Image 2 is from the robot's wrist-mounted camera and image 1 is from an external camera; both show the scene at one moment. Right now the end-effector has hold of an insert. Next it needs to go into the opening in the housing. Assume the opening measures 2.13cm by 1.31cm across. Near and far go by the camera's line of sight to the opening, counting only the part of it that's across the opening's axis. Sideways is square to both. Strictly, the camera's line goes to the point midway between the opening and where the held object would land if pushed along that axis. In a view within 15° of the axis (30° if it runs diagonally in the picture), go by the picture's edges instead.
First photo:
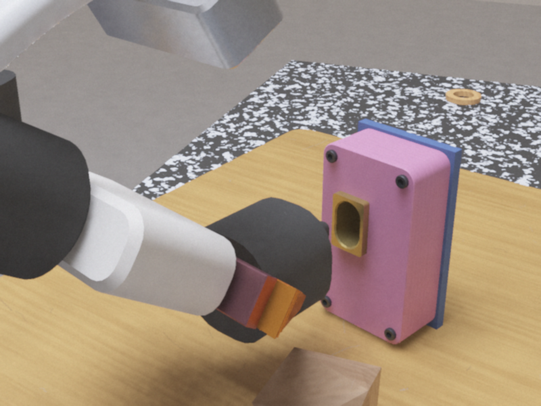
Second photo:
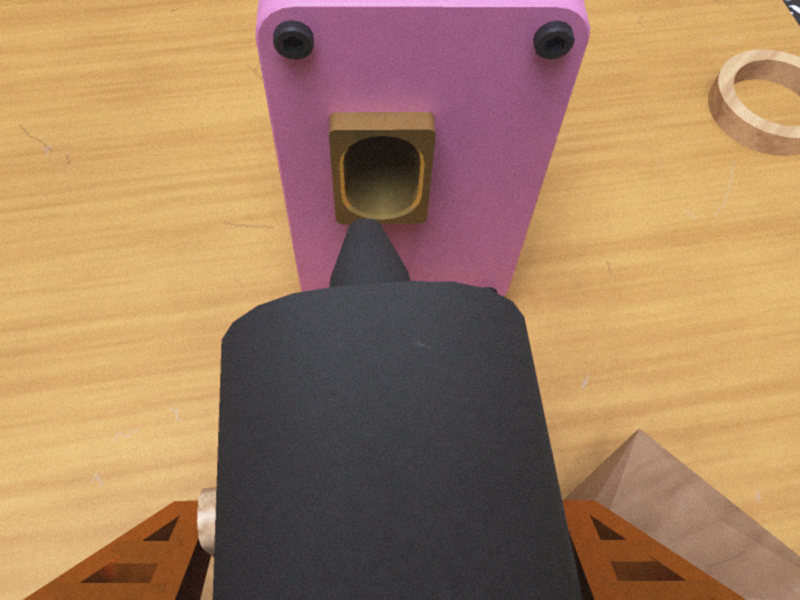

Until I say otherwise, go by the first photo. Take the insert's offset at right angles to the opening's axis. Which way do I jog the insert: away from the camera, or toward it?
toward

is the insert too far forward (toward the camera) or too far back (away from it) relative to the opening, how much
too far back, 2 mm

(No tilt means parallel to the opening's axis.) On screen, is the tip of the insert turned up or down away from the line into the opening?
up

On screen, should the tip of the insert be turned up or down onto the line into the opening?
down

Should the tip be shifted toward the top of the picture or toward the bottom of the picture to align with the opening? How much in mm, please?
Down, 2 mm

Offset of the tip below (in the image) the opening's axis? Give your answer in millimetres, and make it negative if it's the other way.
-2

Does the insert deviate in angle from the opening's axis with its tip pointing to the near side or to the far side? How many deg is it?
Far side, 3 degrees

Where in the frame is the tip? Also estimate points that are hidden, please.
(324, 231)

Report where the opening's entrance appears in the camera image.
(347, 225)

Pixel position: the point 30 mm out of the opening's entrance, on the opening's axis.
(299, 249)

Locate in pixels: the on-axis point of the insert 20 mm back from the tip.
(293, 248)

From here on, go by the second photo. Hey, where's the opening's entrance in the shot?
(381, 181)

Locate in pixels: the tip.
(365, 234)

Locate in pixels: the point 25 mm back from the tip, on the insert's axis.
(377, 373)

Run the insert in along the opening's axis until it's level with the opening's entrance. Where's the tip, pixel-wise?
(364, 179)

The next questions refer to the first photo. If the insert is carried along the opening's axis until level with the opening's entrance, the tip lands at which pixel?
(341, 222)

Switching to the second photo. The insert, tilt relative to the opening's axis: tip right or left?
Left

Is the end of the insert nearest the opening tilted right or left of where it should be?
left
